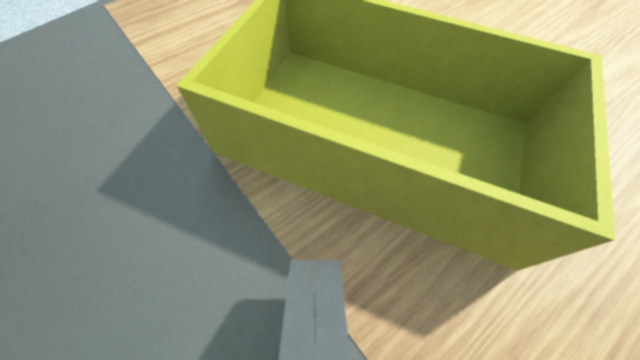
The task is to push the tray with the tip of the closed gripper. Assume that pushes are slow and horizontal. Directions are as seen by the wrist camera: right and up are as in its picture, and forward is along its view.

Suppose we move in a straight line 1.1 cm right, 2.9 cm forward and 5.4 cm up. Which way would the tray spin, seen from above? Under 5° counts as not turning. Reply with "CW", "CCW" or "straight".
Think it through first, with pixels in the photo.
The push goes from [315, 277] to [340, 136].
In the photo, it goes mostly up.
The center of mass is at [384, 117]. Projected to the push's height, it's at [383, 122].
The push's line passes left of the center of mass.
Pushing up, left of the center of mass, turns it clockwise.
Answer: CW
